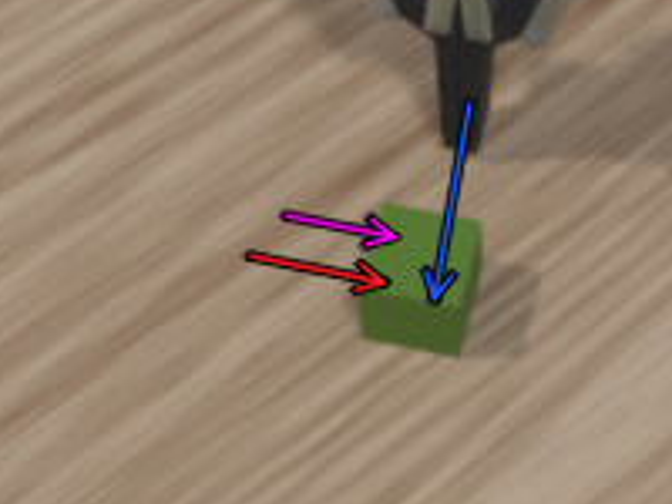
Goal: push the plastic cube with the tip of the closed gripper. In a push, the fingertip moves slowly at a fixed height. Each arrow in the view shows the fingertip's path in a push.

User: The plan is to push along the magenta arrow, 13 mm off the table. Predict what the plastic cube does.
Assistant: It slides, and turns clockwise by about 10° (seen from above).
